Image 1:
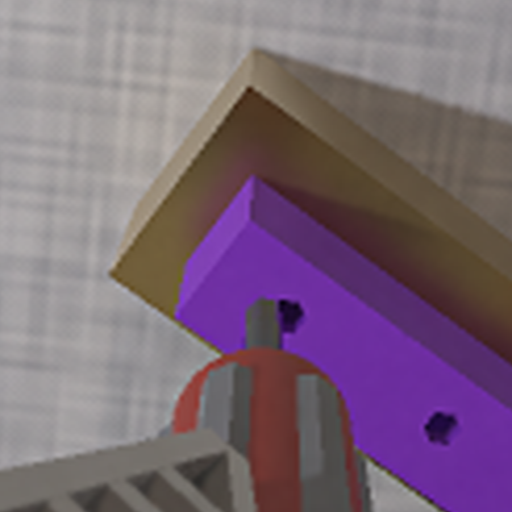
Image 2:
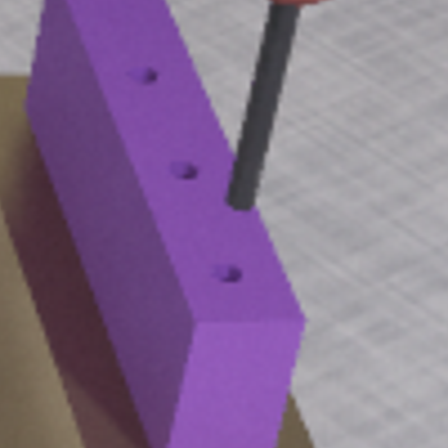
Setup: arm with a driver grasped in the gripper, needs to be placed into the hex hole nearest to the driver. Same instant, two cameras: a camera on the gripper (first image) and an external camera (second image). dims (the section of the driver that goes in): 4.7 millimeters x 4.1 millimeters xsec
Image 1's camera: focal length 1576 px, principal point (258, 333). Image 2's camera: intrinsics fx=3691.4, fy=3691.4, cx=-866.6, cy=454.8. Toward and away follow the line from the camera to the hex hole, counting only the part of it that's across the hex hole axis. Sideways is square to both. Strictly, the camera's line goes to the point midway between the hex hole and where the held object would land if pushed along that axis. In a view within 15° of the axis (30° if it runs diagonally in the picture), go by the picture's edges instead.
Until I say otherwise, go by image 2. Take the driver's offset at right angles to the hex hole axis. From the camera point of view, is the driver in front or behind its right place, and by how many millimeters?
In front, 6.8 mm
